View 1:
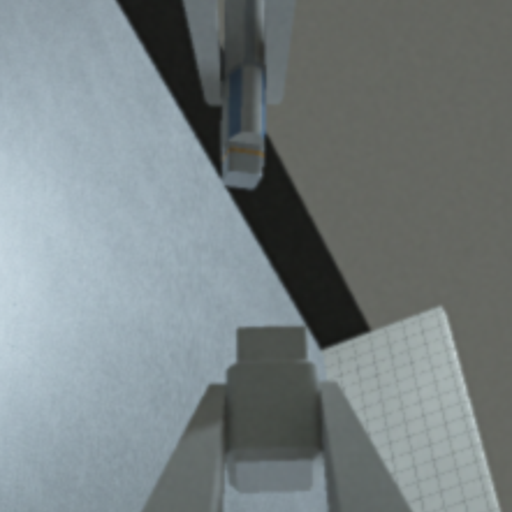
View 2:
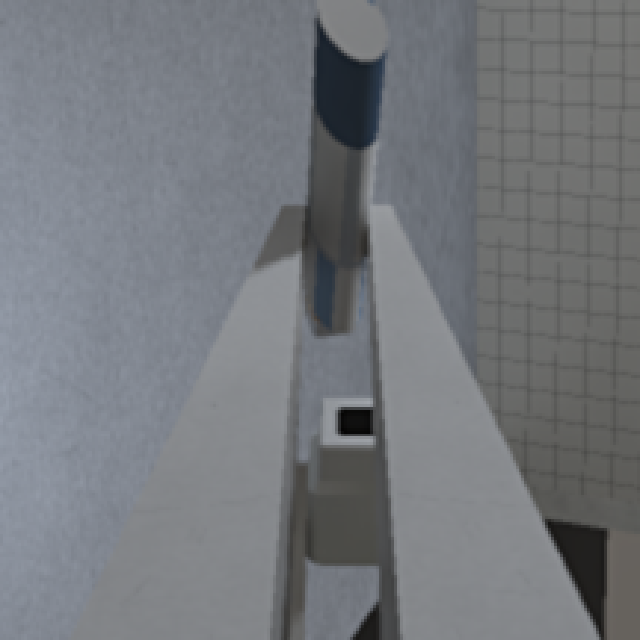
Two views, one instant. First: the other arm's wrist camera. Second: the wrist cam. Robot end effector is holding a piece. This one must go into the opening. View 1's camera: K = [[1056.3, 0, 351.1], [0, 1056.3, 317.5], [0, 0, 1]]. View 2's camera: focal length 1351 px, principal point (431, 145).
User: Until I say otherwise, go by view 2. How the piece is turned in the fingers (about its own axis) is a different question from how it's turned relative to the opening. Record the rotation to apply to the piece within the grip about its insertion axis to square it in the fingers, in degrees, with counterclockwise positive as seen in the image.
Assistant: -15°
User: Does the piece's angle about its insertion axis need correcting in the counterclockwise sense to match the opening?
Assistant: No.
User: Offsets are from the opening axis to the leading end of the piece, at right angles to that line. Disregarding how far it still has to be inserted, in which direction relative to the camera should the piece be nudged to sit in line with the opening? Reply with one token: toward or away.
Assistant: away
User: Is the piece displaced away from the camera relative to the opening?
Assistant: No
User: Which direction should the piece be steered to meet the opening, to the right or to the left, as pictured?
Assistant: It should be steered to the right.
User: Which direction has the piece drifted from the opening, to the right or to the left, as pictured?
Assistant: It has drifted to the left.
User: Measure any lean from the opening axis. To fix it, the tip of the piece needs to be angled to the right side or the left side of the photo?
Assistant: It needs to be angled to the right side.
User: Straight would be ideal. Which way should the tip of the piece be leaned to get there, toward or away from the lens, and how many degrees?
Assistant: Toward the lens, 14°
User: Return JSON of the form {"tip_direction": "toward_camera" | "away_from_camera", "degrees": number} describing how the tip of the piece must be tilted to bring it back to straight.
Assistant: {"tip_direction": "toward_camera", "degrees": 14}
